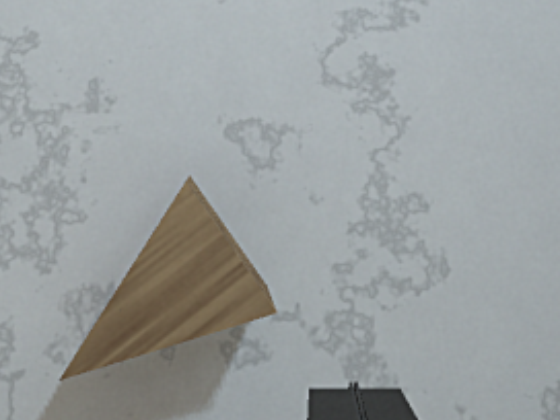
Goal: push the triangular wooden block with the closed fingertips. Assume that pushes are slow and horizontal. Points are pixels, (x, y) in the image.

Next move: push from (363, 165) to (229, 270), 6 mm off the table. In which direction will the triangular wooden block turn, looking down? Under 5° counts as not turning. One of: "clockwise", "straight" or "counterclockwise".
clockwise

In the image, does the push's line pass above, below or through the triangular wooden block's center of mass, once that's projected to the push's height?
Below it

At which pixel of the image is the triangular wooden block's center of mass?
(177, 277)
